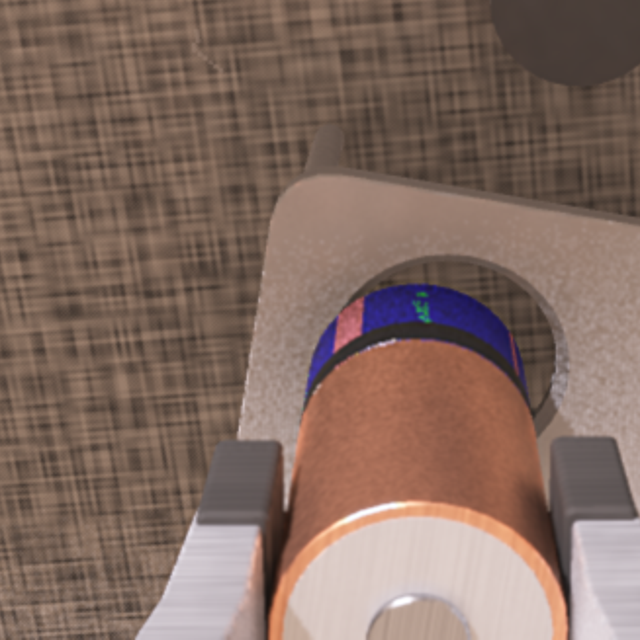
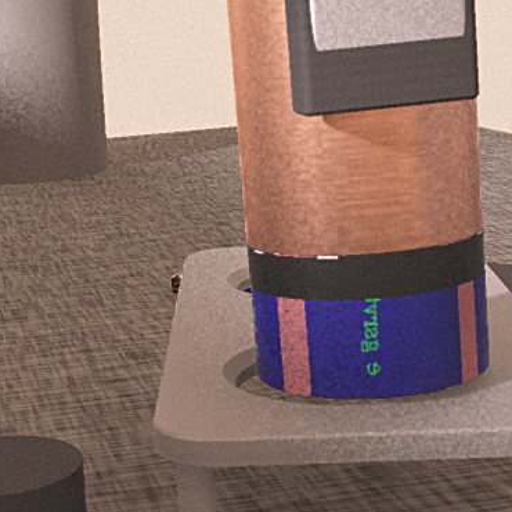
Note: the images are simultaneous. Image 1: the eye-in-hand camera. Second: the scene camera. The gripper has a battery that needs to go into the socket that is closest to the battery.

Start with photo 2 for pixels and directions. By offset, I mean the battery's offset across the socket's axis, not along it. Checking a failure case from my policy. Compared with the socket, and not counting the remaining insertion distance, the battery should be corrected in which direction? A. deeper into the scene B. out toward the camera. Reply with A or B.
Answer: A

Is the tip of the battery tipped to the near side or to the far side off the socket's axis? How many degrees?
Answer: near side, 1°

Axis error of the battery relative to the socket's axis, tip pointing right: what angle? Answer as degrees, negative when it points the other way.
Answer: 2

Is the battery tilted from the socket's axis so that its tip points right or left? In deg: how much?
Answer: right, 2°

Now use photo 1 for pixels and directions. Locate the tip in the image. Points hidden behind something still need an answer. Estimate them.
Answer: [416, 382]

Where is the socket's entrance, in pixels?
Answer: [447, 366]

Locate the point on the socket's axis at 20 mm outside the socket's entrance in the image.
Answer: [446, 434]

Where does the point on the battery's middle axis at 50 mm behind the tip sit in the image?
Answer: [417, 577]

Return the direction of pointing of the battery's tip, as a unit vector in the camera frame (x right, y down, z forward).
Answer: [-0.02, -0.27, 0.96]

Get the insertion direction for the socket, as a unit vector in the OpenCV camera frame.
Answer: [0.01, -0.30, 0.96]

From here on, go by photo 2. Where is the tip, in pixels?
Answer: [372, 367]

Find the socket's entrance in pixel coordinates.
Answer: [347, 365]

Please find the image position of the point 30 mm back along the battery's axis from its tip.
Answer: [358, 162]

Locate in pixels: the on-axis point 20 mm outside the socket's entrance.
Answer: [343, 233]

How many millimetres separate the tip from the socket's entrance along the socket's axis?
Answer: 0.8 mm

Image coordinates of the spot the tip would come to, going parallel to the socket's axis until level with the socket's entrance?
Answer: [372, 373]

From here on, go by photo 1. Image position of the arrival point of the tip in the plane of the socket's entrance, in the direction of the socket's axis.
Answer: [416, 380]

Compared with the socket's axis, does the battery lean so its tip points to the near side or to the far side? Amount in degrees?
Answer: far side, 2°

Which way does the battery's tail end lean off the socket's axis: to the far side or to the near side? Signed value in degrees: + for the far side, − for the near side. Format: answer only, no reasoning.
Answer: -2

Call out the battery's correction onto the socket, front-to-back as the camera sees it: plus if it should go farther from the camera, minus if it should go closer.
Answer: -2.5 mm

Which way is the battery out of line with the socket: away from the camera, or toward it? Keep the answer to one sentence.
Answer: It is out of line away from the camera.

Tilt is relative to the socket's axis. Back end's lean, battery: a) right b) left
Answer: a

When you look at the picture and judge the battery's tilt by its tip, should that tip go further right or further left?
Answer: The tip should go further right.
